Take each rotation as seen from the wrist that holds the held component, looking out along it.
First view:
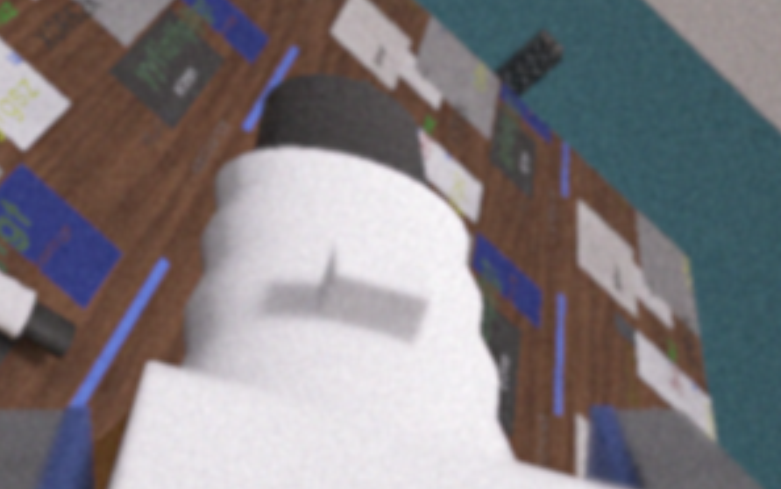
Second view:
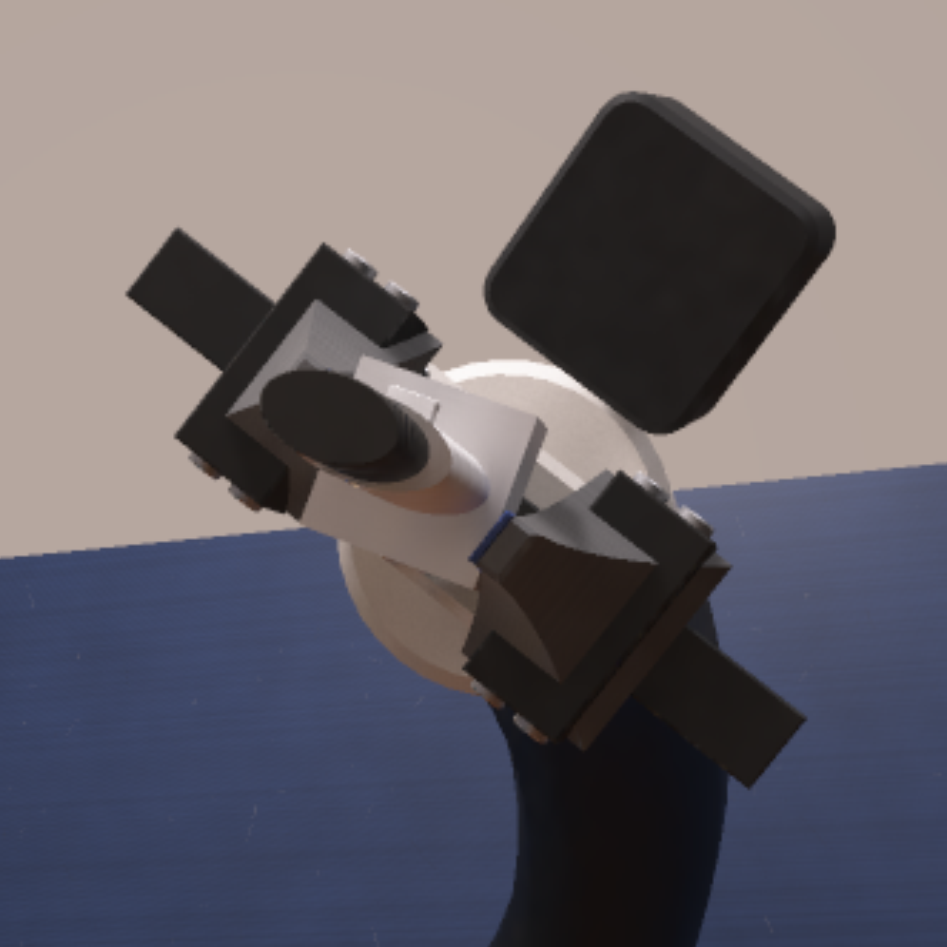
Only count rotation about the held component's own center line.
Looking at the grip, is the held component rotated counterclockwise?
No
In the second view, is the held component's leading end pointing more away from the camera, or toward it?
Toward
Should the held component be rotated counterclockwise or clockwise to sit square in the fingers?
Counterclockwise
